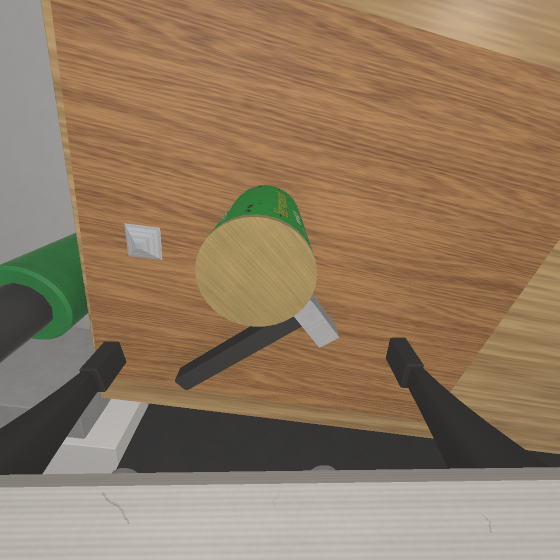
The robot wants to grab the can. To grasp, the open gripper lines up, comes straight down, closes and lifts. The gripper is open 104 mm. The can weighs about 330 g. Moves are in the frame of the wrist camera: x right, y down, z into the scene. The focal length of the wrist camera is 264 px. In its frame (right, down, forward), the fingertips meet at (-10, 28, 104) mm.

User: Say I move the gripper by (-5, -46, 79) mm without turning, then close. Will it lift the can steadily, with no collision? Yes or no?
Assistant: Yes

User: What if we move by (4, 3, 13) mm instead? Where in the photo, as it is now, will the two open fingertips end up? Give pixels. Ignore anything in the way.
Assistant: (149, 351) and (383, 348)

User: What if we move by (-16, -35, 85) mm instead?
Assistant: (171, 270) and (316, 268)

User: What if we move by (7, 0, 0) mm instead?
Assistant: (142, 351) and (405, 348)
